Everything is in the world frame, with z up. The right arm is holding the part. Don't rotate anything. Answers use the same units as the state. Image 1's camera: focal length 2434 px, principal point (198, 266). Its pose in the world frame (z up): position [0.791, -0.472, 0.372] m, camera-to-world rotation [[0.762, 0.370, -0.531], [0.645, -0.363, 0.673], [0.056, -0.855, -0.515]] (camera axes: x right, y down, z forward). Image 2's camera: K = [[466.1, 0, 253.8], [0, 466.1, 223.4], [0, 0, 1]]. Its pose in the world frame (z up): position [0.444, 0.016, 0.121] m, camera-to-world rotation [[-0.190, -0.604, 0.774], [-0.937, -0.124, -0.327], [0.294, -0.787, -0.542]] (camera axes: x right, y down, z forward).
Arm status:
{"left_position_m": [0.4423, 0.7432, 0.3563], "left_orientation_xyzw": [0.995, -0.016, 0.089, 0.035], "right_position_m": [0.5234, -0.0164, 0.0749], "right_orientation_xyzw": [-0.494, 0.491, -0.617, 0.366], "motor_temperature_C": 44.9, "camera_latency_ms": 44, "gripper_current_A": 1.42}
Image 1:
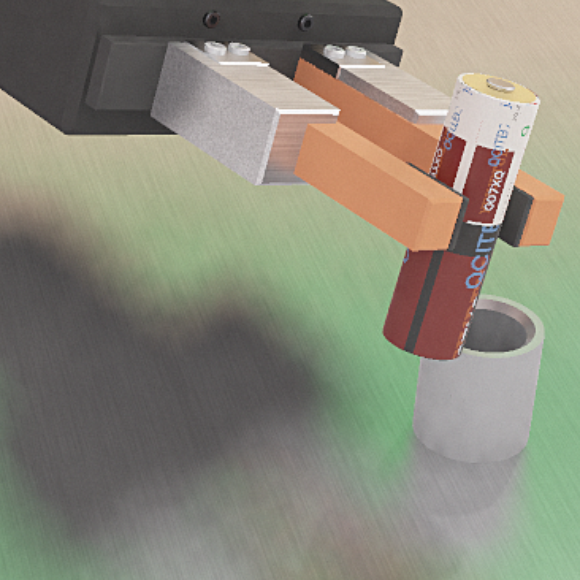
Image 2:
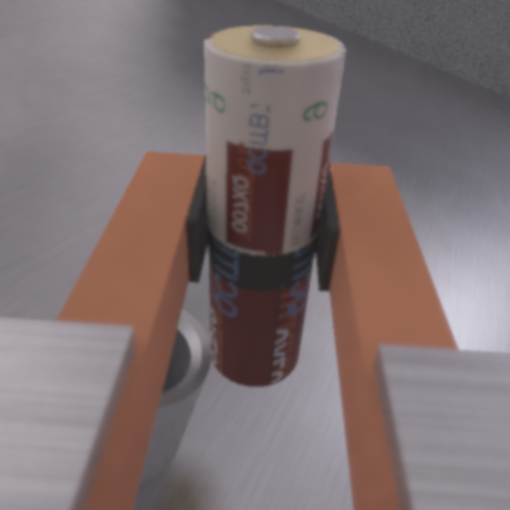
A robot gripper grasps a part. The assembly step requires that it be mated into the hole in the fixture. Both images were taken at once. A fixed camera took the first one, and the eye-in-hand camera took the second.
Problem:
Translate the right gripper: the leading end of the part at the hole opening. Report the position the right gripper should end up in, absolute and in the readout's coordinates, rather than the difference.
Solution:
[0.5267, 0.0084, 0.0706]

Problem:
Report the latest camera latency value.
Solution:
44 ms
